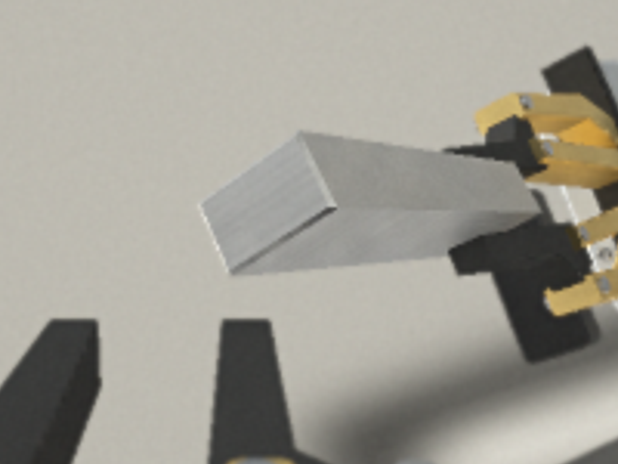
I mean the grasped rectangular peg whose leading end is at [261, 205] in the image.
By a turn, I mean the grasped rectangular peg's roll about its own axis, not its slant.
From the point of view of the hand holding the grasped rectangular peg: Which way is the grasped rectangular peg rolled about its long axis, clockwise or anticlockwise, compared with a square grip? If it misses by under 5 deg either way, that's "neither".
Clockwise
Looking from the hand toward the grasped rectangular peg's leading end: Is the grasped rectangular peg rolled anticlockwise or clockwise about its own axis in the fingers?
Clockwise
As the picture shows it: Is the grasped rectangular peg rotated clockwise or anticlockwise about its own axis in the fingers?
Anticlockwise
